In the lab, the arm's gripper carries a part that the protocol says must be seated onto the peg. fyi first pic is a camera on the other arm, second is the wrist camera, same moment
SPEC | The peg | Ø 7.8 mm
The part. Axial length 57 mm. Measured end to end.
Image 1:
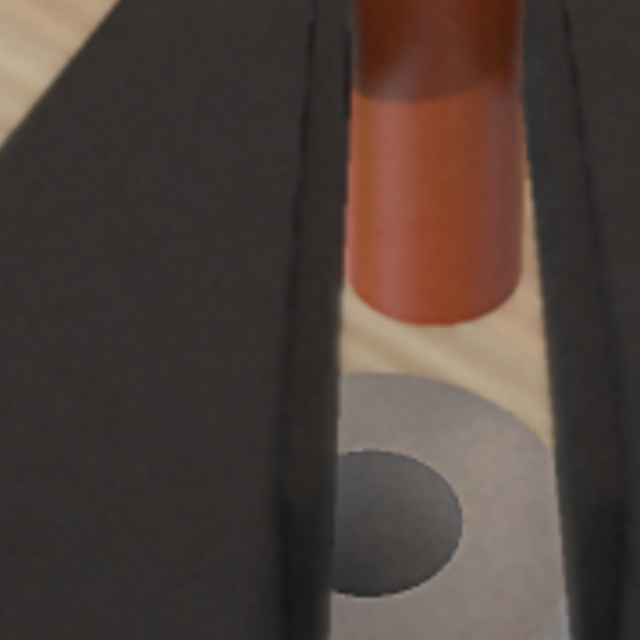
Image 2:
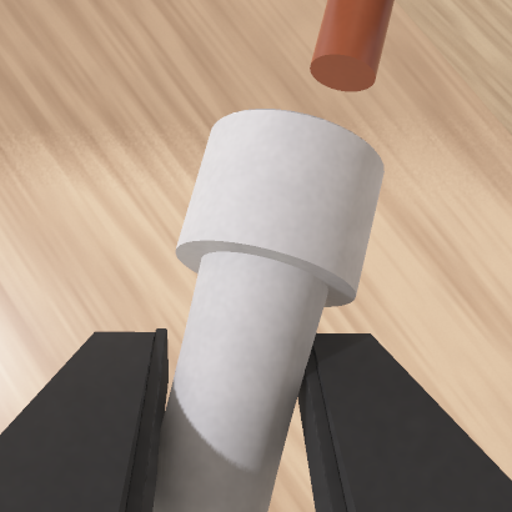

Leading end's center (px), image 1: [369, 520]
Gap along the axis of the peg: 13 mm
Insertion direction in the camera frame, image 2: [0.26, -0.94, 0.23]
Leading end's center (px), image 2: [296, 154]
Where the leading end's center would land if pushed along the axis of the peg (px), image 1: [367, 310]
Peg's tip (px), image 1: [433, 263]

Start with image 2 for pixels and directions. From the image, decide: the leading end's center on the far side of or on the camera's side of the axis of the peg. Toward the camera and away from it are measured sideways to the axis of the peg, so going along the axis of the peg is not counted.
Camera's side

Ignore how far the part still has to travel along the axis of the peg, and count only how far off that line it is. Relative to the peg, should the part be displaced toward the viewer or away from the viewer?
Away from the viewer

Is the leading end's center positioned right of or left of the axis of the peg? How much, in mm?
3 mm left

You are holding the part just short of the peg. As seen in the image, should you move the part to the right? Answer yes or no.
Yes
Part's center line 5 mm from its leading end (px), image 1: [370, 598]
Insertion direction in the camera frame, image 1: [0.00, -0.88, -0.48]
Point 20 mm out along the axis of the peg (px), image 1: [431, 582]
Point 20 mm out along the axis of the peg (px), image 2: [302, 231]

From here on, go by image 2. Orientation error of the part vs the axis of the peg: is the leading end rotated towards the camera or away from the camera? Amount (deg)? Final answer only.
1° away
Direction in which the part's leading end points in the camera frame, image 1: [0.00, -0.88, -0.47]
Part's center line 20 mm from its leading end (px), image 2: [250, 328]
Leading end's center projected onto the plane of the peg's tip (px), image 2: [322, 54]
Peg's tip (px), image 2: [342, 73]
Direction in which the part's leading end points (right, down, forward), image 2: [0.26, -0.94, 0.24]

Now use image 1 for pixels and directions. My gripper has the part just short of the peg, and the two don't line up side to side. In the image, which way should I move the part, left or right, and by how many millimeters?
Right, 3 mm

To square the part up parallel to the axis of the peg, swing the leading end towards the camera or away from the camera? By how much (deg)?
1° towards

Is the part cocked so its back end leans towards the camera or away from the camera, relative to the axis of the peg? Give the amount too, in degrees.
1° towards
